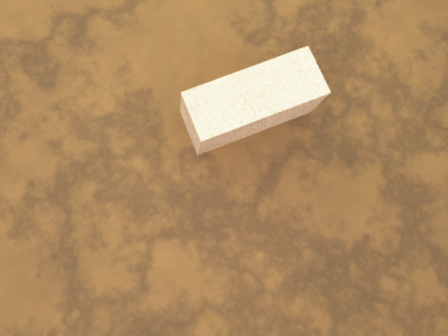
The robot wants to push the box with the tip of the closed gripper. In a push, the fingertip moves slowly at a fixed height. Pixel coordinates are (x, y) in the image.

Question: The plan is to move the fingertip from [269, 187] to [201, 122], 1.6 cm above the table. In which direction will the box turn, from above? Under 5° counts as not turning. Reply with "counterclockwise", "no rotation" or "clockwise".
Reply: clockwise
